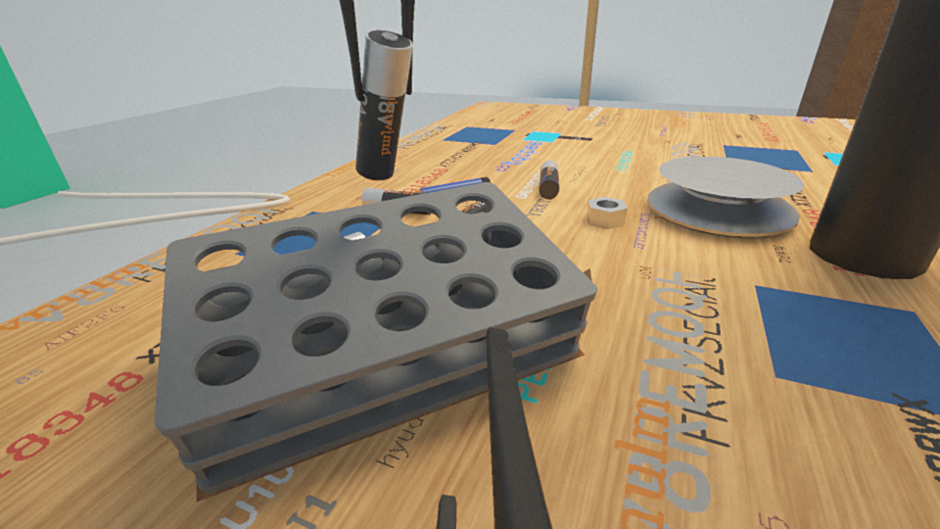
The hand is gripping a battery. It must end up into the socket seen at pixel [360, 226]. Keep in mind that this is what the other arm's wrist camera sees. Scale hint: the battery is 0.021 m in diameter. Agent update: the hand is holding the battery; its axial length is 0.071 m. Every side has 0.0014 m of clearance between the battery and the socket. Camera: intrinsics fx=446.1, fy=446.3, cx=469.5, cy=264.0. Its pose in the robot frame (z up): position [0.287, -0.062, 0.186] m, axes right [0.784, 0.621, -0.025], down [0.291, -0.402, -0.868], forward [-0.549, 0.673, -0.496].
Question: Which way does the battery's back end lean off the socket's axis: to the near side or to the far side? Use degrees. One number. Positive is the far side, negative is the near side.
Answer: -7

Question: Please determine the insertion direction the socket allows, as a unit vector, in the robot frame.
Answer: [-0.16, 0.08, -0.98]

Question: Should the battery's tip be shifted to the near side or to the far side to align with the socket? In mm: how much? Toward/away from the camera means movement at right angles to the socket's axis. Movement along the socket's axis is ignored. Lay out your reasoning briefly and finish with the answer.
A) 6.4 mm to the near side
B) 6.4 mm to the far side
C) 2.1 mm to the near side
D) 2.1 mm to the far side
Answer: Leading end at x=374, y=170, socket at x=360, y=226
Gap along the axis ≈ 32.3 mm
Pushed straight in, it lands at x=379, y=219
Its miss has a component of 6.0 px to the far side
Scale that way ≈ 0.94 px/mm
Offset = 6.0 / 0.94 = 6.4 mm
=> A

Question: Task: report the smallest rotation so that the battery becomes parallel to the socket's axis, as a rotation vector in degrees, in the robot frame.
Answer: [3, -11, -1]

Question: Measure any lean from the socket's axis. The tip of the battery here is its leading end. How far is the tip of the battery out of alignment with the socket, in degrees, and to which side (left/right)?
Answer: 9 degrees, left

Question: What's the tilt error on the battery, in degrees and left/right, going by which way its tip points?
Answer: 9° left

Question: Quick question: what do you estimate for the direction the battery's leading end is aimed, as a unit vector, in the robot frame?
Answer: [-0.35, 0.03, -0.93]

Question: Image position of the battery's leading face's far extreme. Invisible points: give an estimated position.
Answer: x=373, y=159

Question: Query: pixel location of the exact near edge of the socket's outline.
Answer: x=360, y=238

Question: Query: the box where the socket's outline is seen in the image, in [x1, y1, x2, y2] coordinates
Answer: [338, 215, 380, 238]

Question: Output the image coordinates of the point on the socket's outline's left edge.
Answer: x=338, y=228

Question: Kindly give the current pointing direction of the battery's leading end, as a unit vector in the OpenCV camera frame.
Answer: [-0.24, 0.70, 0.67]

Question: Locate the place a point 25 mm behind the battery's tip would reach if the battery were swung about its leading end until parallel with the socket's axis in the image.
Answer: x=370, y=126

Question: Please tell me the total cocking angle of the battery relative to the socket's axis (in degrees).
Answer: 12
